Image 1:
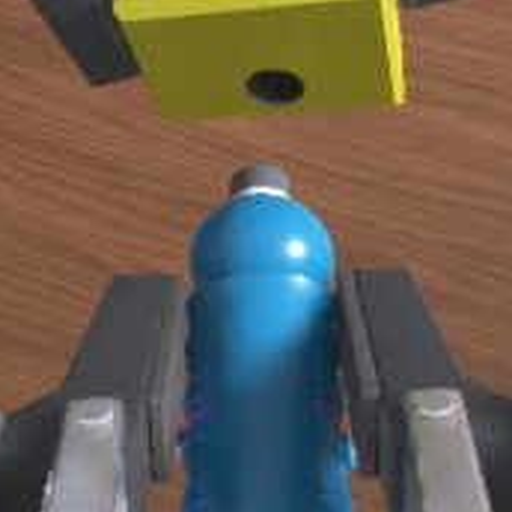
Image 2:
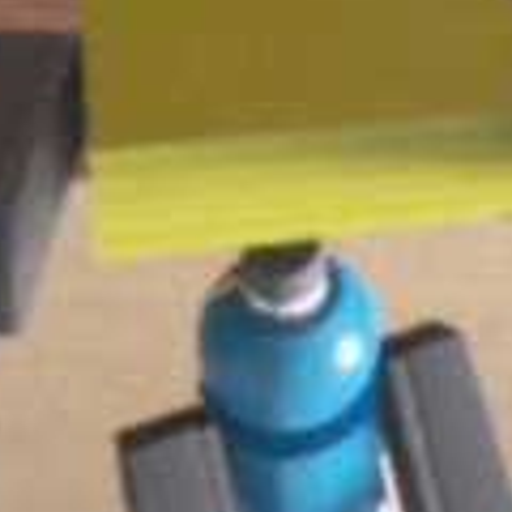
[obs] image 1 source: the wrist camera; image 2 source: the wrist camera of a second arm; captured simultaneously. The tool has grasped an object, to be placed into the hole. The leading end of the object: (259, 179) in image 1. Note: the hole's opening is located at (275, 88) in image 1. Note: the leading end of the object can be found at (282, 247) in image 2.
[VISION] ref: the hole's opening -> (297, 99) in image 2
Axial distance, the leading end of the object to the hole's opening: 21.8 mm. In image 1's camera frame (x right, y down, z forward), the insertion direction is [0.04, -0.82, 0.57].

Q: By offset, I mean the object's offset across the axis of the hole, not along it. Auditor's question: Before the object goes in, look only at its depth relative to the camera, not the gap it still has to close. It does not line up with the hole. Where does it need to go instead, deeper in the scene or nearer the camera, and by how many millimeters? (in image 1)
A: Deeper in the scene, 2 mm
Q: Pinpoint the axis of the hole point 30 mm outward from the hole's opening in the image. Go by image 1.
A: (268, 225)
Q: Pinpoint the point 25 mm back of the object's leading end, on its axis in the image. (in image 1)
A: (261, 310)
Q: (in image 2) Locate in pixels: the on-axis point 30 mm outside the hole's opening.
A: (290, 281)
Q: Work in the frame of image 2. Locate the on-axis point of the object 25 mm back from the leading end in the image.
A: (289, 380)
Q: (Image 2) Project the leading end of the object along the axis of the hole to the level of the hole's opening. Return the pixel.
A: (286, 111)
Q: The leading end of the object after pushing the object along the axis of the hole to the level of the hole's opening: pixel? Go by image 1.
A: (265, 82)
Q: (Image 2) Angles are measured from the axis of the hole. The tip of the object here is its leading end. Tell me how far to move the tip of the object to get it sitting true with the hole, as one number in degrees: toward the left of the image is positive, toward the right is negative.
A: -3.6°
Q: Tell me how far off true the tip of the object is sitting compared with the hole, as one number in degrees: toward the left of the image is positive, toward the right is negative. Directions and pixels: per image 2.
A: 3.6°
